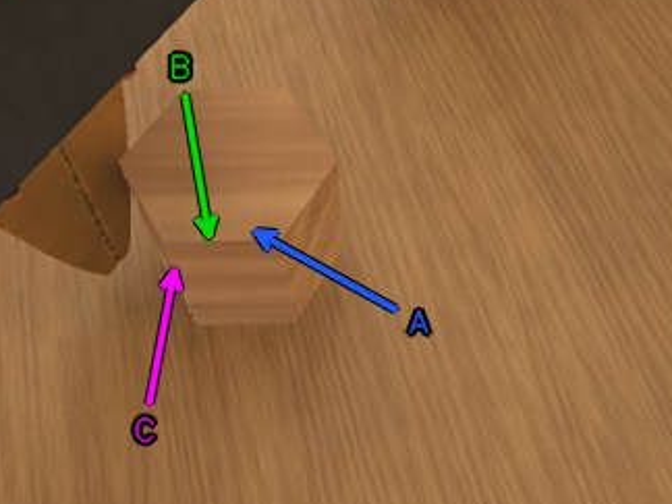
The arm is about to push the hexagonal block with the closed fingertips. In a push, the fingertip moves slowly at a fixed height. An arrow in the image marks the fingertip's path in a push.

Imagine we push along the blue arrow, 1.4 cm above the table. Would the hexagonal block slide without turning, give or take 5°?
Yes
